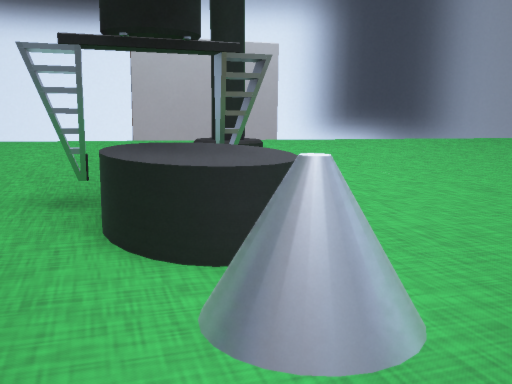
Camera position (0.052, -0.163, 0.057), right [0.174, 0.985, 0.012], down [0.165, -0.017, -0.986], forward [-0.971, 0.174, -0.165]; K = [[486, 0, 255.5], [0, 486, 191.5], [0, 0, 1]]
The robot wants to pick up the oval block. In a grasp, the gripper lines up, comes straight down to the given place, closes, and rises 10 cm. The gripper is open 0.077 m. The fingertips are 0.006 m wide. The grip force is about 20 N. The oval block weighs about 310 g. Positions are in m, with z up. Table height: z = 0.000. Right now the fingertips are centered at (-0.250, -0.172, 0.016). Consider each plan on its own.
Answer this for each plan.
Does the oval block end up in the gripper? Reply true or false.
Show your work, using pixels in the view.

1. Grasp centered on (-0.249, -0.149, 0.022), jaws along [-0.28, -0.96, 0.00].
Open fingertips: (133, 165) and (254, 168)
Their height above the table: 0.022 m
Way in: clear.
The fingers overlap it by 0.015 m from their tips.
They meet a corner or a slope.
That's too steep for friction to hold.
Answer: false

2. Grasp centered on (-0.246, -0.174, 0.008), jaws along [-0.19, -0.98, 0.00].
Open fingertips: (88, 189) and (214, 191)
Their height above the table: 0.008 m
Way in: a finger hits the oval block at (214, 144).
Answer: false
